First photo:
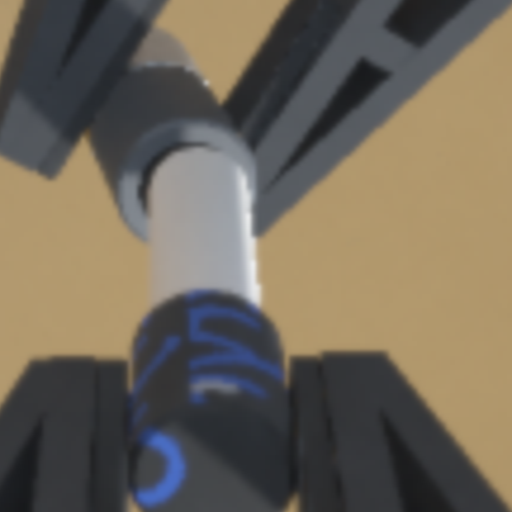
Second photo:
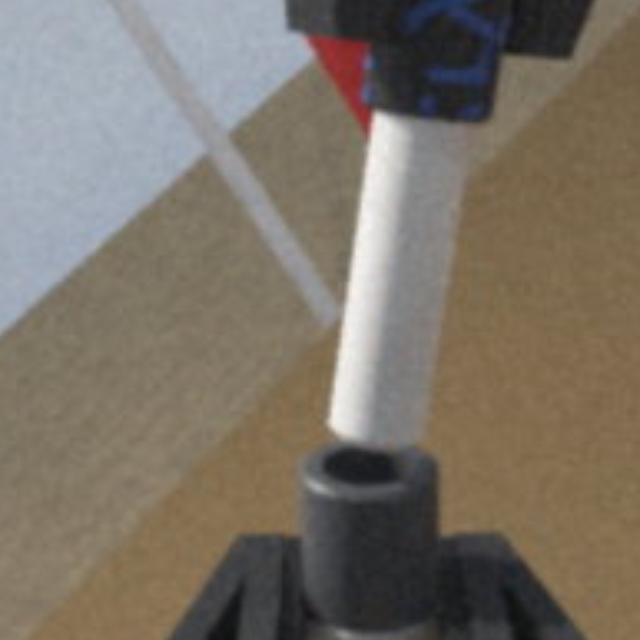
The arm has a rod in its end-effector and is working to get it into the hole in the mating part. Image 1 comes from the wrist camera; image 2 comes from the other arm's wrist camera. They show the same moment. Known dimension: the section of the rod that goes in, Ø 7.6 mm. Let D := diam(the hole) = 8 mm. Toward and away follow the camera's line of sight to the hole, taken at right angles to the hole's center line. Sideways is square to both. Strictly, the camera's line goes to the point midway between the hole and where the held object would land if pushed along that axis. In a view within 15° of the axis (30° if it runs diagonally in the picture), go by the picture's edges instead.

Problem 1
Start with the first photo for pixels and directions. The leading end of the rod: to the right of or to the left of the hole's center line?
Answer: right
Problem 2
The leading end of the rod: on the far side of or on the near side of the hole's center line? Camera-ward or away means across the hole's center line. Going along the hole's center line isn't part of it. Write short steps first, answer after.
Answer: The first photo: tip at (198, 187), hole at (187, 187)
The second photo: tip at (374, 439), hole at (369, 464)
Let g be the gap along the axis, d the offset away from the first photo's camera, and s the offset to the right in the first photo
s ≈ 0.8 mm
In the first photo it looks 0.4 mm out along the axis: 0.45 g + 0.89 d = 0.4
In the second photo it looks 2.0 mm out along the axis: 0.9 g + 0.22 d - 0.38 s = 2.0
Solving: g = 2.8 mm, d = -1.0 mm
Answer: near side
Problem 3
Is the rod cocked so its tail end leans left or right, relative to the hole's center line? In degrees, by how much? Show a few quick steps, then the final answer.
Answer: Tip at (198, 187)
30 mm back along its center line: (207, 380)
If it were straight, that would be at (299, 372)
The difference has a component of 84.0 px left
At about 15.42 px/mm, that's 84.0 / 15.42 = 5.4 mm
Its tail end leans asin(5.4 / 30) = 10° that way, so its tip points right
Answer: 10° left
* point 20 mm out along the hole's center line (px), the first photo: (247, 300)
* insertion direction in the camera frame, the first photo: [-0.13, -0.34, 0.93]
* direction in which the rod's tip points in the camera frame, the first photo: [0.06, -0.36, 0.93]
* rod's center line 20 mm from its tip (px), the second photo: (412, 198)
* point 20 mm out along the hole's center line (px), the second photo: (365, 234)
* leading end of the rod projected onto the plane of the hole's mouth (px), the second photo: (375, 471)
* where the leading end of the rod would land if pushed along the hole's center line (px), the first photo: (190, 172)
